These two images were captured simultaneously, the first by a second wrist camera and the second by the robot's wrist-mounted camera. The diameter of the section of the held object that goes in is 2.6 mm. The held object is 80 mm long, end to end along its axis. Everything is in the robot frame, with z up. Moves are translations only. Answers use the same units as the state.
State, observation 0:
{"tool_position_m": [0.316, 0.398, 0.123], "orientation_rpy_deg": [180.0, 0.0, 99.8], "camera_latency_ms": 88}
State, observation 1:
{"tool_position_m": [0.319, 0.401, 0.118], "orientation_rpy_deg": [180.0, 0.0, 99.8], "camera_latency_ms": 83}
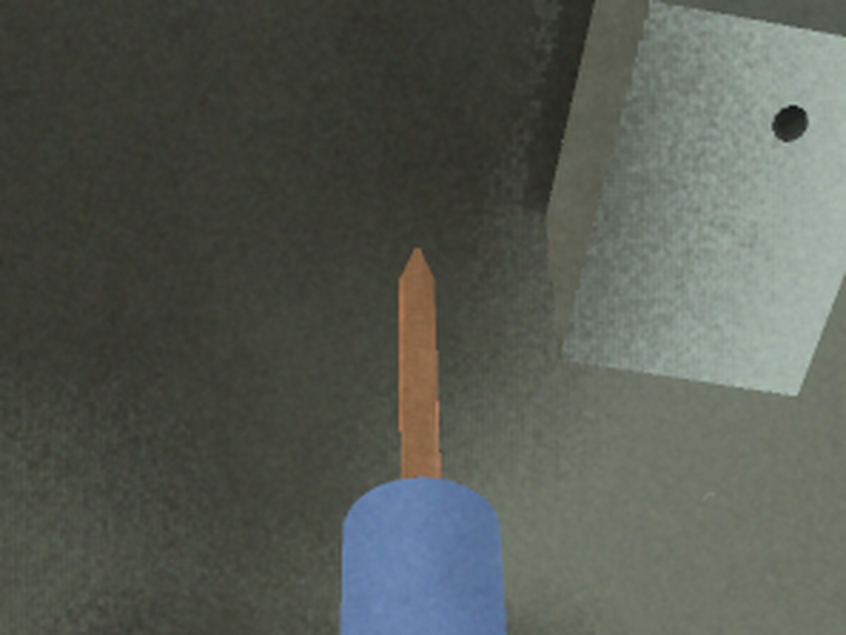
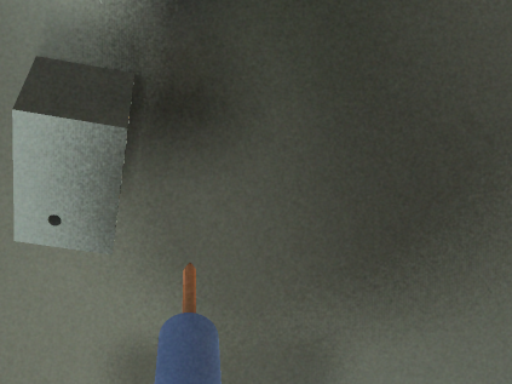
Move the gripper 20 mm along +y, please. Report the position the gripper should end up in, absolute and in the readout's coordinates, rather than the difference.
[0.319, 0.421, 0.118]
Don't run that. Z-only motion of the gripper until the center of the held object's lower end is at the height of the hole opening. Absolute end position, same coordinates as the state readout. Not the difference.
[0.319, 0.401, 0.099]
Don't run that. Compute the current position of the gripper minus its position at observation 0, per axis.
[0.003, 0.003, -0.005]
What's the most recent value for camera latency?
83 ms
